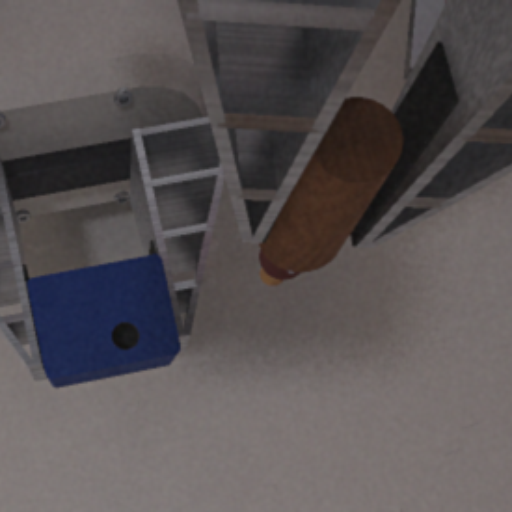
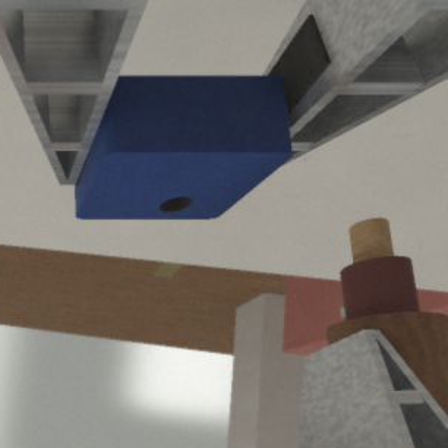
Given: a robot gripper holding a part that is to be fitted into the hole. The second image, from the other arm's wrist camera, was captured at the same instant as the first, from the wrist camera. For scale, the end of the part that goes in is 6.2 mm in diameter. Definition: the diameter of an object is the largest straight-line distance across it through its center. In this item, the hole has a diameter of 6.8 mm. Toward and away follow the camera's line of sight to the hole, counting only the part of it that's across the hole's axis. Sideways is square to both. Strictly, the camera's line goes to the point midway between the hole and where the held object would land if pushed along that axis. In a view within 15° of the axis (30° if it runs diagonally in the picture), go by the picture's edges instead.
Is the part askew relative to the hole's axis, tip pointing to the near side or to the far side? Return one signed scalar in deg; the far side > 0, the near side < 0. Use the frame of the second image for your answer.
4.9

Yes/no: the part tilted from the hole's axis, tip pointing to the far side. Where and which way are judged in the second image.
yes

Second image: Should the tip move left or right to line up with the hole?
left

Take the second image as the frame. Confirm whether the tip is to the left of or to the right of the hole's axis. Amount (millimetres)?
right, 33.6 mm
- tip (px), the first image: x=272, y=274
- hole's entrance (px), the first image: x=125, y=335
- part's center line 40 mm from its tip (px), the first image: x=333, y=176
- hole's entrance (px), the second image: x=176, y=204
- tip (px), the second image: x=368, y=225
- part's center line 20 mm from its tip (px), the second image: x=381, y=315
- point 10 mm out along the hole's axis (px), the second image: x=179, y=246
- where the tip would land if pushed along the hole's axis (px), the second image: x=363, y=190
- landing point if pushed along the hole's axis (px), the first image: x=262, y=285
